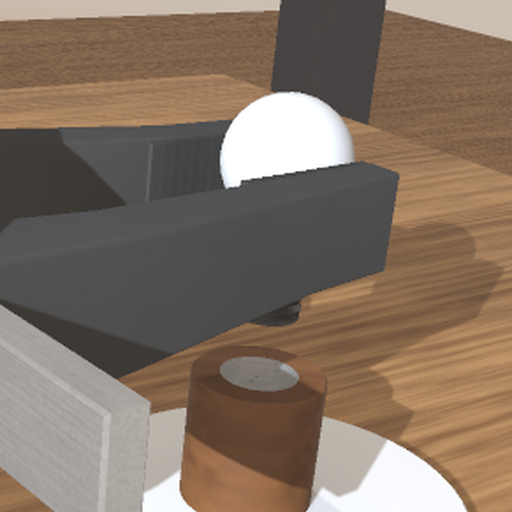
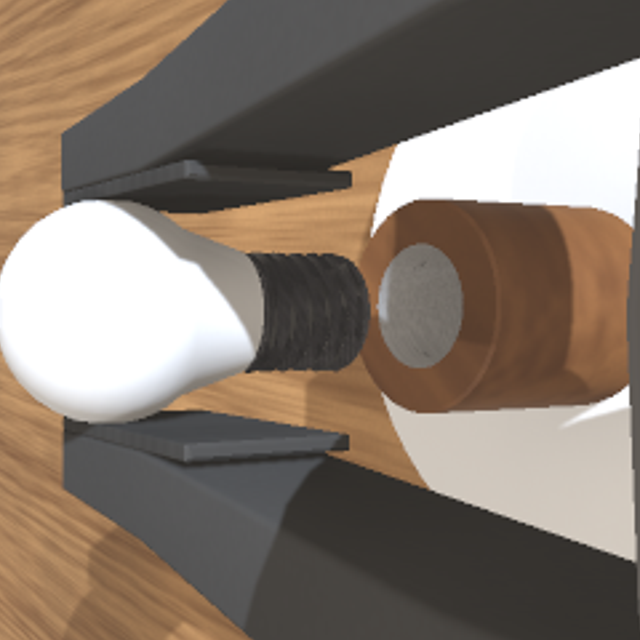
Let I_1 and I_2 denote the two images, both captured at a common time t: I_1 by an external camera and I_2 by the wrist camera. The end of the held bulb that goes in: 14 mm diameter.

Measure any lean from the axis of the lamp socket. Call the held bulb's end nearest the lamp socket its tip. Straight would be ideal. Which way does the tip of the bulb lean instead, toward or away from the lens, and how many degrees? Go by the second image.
Toward the lens, 3°
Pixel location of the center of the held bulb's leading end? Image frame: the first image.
(263, 313)
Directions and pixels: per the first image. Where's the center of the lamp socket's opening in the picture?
(259, 373)
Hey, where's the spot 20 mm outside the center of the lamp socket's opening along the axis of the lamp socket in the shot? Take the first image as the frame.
(271, 275)
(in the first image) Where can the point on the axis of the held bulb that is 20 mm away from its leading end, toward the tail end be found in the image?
(279, 210)
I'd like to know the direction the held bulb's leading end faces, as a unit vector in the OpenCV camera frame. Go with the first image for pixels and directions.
[-0.11, 0.91, 0.39]
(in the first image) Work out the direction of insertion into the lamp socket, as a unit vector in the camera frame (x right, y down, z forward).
[-0.07, 0.91, 0.42]
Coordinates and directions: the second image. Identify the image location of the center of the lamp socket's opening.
(418, 306)
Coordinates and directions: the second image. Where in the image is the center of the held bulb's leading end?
(337, 312)
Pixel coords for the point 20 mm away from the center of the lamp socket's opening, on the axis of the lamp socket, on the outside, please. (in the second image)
(280, 306)
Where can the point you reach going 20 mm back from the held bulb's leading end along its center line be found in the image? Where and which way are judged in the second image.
(184, 312)
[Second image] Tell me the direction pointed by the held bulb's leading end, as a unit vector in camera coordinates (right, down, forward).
[0.93, -0.01, 0.38]
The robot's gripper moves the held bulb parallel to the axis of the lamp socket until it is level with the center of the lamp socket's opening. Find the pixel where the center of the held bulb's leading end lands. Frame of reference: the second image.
(418, 312)
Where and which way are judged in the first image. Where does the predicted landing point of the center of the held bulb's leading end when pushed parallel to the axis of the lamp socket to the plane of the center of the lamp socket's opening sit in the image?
(256, 371)
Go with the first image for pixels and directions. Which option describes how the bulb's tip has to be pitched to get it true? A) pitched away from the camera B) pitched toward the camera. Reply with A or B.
A
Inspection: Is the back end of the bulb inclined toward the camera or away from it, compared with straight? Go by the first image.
The back end is inclined 2° away from the camera.
